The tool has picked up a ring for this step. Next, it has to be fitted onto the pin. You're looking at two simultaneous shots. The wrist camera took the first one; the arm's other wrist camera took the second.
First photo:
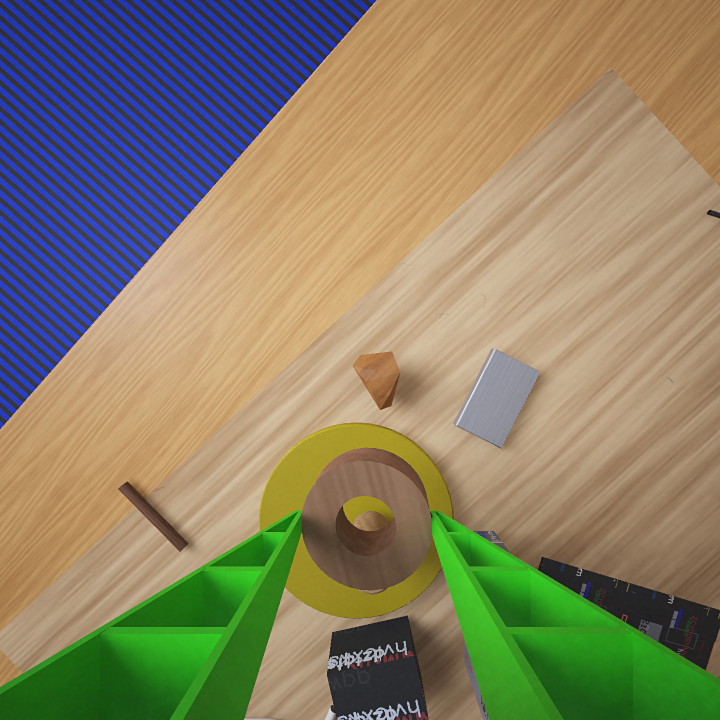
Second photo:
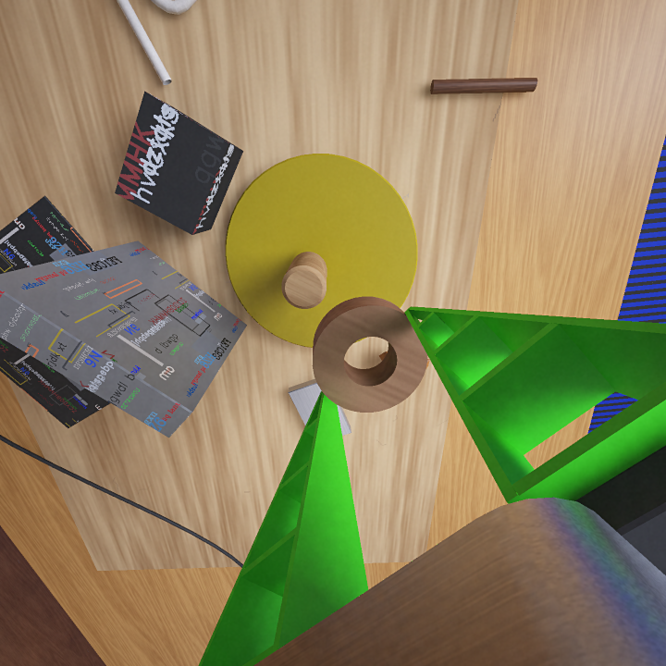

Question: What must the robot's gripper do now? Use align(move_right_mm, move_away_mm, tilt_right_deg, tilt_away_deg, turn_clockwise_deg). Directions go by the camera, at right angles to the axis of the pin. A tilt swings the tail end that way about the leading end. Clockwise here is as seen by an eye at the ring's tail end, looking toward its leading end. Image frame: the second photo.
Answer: align(-29.2, -26.9, -2, 5, 0)
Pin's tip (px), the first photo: (372, 573)
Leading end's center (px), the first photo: (369, 504)
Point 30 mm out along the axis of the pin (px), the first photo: (373, 620)
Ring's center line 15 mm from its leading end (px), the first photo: (366, 521)
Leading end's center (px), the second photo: (364, 347)
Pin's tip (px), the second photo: (303, 288)
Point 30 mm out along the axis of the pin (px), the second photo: (298, 308)
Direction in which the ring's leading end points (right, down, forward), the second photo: [-0.07, -0.32, 0.95]
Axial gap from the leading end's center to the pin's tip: 14.5 mm
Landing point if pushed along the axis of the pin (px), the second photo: (361, 335)
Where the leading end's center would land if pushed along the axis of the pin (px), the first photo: (369, 492)
